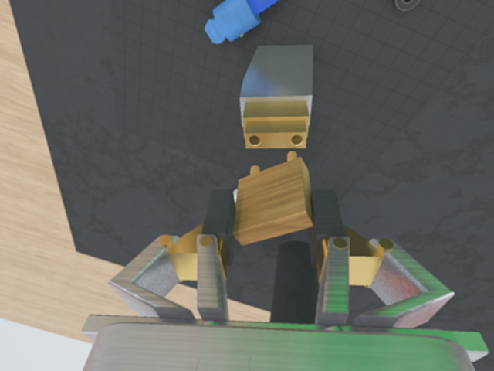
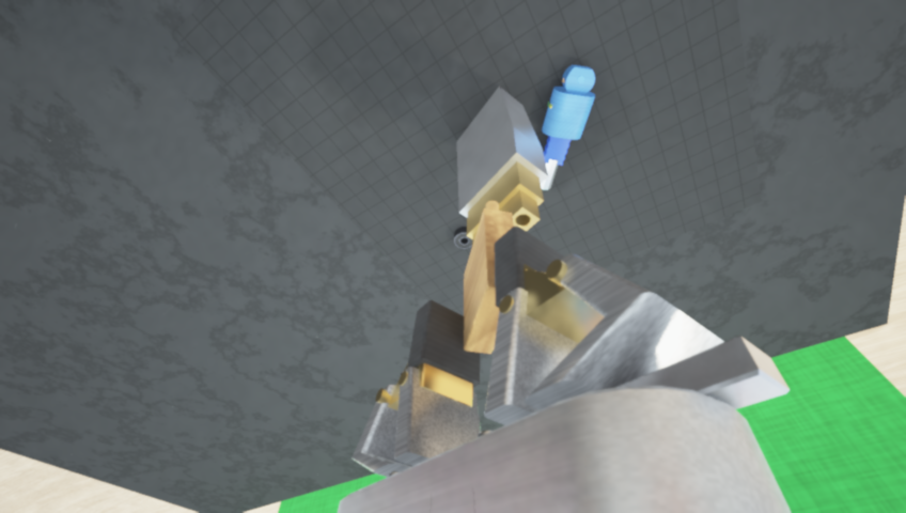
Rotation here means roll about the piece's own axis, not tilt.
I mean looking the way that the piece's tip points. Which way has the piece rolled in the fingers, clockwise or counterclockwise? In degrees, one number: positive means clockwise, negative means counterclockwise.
-26
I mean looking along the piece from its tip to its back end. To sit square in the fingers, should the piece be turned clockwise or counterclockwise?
counterclockwise
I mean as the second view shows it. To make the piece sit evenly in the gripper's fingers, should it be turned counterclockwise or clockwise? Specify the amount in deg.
clockwise, 26°
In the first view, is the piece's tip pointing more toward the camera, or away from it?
away
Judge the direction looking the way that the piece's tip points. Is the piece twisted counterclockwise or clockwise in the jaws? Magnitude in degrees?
counterclockwise, 26°
